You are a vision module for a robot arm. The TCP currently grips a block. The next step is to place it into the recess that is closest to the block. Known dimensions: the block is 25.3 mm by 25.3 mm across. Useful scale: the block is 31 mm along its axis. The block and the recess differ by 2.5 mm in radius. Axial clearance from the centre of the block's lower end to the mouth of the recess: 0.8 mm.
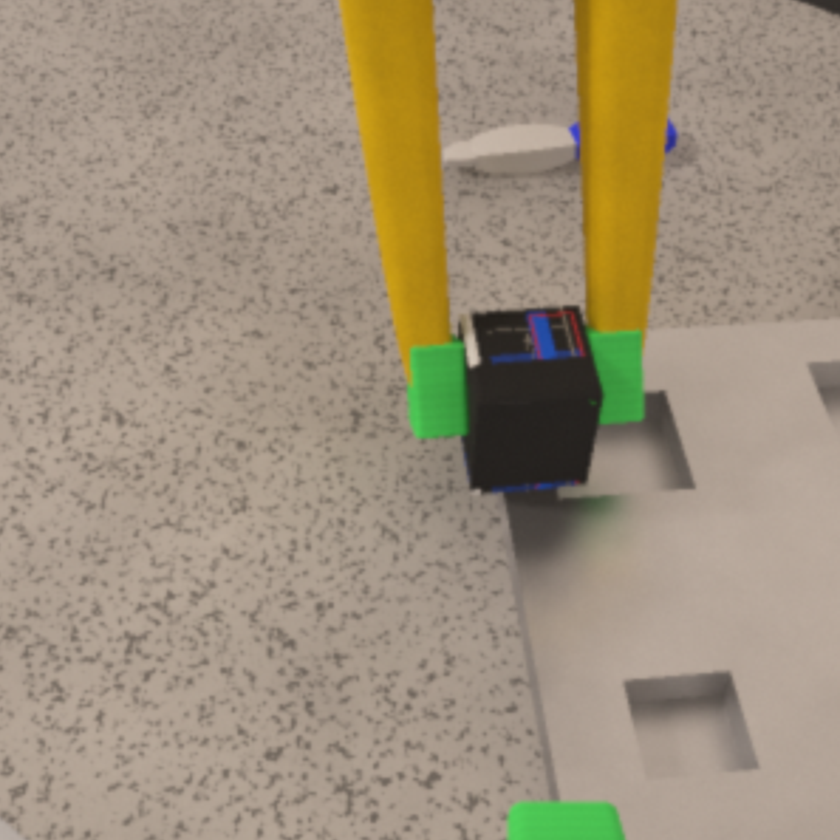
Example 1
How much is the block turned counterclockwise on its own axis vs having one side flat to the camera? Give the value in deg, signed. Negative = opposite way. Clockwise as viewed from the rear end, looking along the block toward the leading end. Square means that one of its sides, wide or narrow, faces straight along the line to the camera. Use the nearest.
14
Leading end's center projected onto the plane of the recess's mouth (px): (519, 450)
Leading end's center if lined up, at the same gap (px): (614, 440)
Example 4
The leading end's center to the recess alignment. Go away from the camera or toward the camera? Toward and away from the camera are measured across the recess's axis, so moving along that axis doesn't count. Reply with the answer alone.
Away
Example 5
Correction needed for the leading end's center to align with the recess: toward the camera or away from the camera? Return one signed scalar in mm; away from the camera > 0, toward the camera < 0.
6
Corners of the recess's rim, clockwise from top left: (536, 399), (665, 390), (696, 488), (559, 498)
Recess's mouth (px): (614, 442)
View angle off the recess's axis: 44°
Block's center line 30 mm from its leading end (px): (530, 352)
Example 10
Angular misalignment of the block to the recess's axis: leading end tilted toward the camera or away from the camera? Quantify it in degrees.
Away, 3°
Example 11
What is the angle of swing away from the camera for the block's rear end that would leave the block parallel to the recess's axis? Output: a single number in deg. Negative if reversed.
3
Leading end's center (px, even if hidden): (519, 447)
